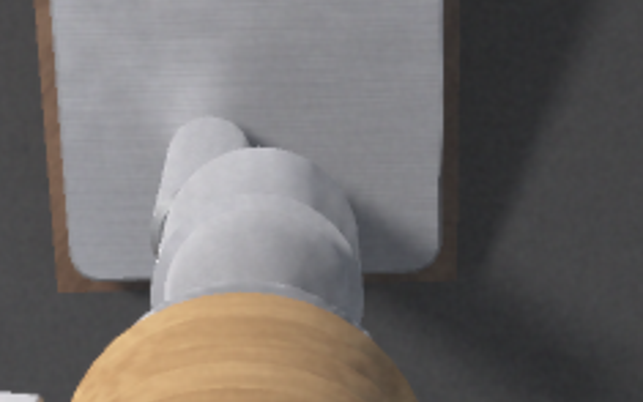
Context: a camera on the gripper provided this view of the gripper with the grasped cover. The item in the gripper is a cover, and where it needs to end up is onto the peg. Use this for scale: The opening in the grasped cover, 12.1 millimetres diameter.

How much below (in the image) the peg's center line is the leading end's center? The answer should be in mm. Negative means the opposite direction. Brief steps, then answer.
Leading end at [261, 244], peg at [200, 238]
Gap along the axis ≈ 10.2 mm
Pushed straight on, it lands at [260, 222]
Its miss has a component of 15.1 px toward the top of the picture
Scale that way ≈ 9.05 px/mm
Offset = 15.1 / 9.05 = 1.7 mm
Answer: -1.7
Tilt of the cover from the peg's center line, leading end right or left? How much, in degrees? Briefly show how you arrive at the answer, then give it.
Leading end at [261, 244]
30 mm back along its center line: [255, 332]
If it were straight, that would be at [261, 320]
The difference has a component of 6.8 px left
At about 11.05 px/mm, that's 6.8 / 11.05 = 0.6 mm
Its rear end leans asin(0.6 / 30) = 1° that way, so its leading end points right
Answer: right, 1 degree
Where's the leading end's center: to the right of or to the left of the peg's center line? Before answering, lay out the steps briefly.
Leading end at [261, 244], peg at [200, 238]
Gap along the axis ≈ 10.2 mm
Pushed straight on, it lands at [260, 222]
Its miss has a component of 60.4 px right
Scale that way ≈ 9.08 px/mm
Offset = 60.4 / 9.08 = 6.7 mm
Answer: right
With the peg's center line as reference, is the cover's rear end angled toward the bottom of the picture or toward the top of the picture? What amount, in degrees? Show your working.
Leading end at [261, 244]
30 mm back along its center line: [255, 332]
If it were straight, that would be at [261, 320]
The difference has a component of 12.0 px toward the bottom of the picture
At about 10.78 px/mm, that's 12.0 / 10.78 = 1.1 mm
Its rear end leans asin(1.1 / 30) = 2° that way, so its leading end points toward the top of the picture
Answer: down, 2 degrees
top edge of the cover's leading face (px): [260, 146]
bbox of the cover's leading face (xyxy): [164, 147, 357, 337]
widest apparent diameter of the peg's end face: 84 px
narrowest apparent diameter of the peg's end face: 82 px
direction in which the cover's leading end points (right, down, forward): [0.00, -0.45, 0.89]
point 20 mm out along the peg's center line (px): [195, 283]
